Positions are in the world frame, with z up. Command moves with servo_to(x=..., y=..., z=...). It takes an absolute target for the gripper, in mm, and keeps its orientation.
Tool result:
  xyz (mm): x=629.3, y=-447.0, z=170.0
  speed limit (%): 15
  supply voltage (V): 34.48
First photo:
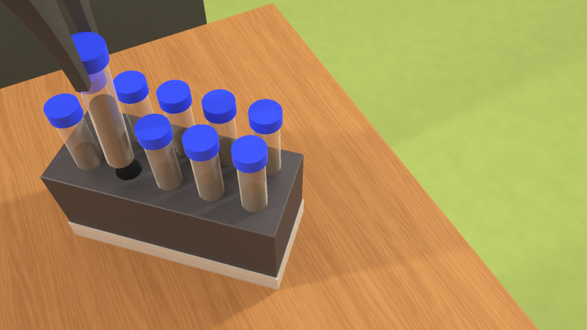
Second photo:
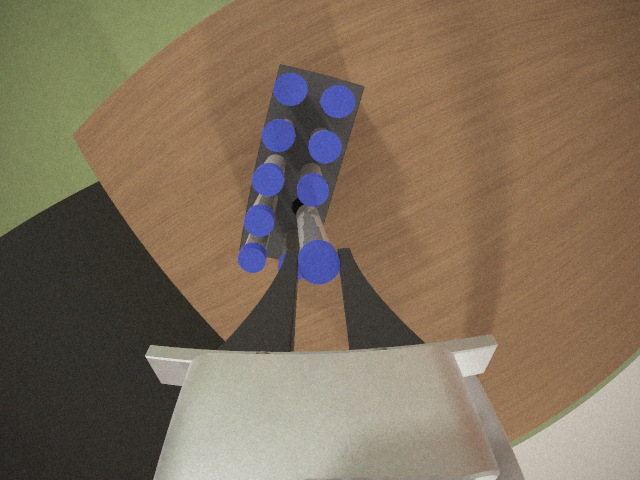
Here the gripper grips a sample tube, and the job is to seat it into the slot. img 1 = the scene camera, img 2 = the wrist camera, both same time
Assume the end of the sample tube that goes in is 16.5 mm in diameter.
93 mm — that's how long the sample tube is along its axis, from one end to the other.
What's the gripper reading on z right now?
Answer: 170.0
